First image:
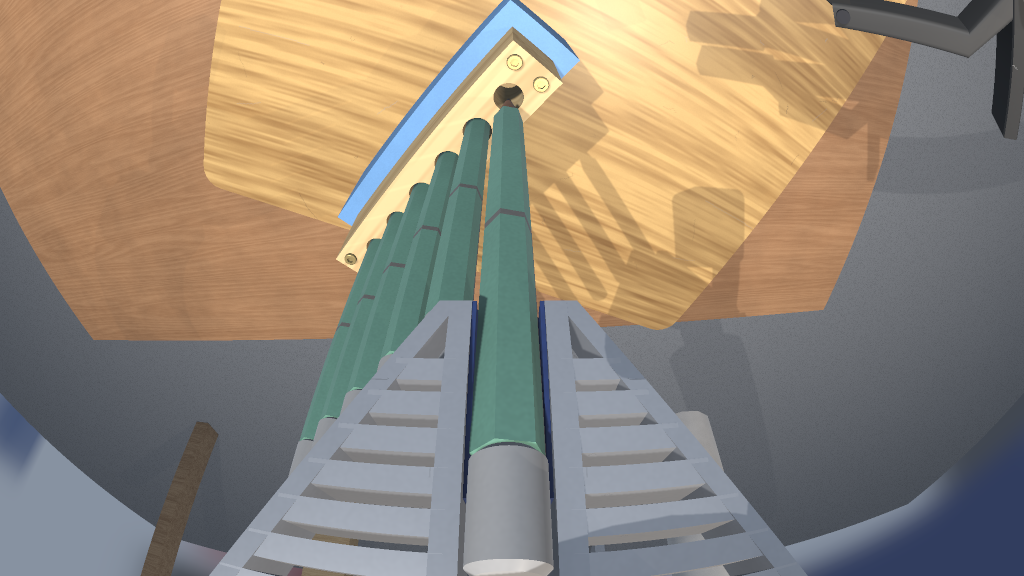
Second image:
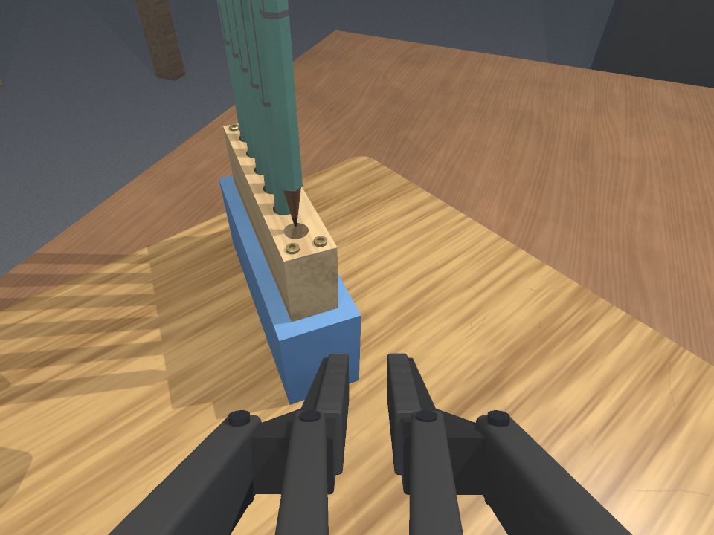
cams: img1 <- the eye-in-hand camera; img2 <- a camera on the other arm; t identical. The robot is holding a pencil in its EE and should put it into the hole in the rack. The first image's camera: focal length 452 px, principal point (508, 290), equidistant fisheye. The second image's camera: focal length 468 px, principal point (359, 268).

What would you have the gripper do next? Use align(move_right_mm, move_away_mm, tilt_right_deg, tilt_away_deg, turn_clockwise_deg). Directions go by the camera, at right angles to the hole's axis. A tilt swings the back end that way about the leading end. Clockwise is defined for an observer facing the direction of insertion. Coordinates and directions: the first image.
align(0.1, -0.1, 0, 0, 0)

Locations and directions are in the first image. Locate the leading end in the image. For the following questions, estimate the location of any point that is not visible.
(508, 99)

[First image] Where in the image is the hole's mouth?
(508, 97)

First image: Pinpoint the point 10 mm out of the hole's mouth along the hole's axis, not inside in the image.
(508, 105)

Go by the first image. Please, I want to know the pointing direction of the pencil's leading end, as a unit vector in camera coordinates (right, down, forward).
[0.00, -0.66, 0.76]

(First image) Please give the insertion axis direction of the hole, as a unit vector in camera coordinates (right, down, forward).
[0.00, -0.65, 0.76]

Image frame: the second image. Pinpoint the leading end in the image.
(295, 226)

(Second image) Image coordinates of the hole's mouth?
(296, 230)

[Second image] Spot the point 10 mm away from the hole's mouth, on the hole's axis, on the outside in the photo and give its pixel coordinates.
(294, 212)

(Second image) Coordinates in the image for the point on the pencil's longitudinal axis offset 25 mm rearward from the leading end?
(290, 177)

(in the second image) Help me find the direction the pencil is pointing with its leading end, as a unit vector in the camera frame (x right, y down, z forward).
[-0.02, 0.72, 0.70]

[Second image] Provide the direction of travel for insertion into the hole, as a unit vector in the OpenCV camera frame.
[-0.02, 0.72, 0.70]

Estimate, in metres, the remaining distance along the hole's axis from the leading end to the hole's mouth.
0.002 m

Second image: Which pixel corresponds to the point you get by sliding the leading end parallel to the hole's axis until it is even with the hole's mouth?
(296, 230)

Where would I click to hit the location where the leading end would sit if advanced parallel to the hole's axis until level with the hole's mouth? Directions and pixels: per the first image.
(508, 97)

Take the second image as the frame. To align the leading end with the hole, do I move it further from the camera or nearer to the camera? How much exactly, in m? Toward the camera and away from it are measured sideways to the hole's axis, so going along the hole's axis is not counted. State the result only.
0.000 m

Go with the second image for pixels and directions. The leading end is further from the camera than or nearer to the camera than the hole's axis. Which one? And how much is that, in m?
0.000 m

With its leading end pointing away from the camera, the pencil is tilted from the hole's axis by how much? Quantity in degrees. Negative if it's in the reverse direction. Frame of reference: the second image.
0
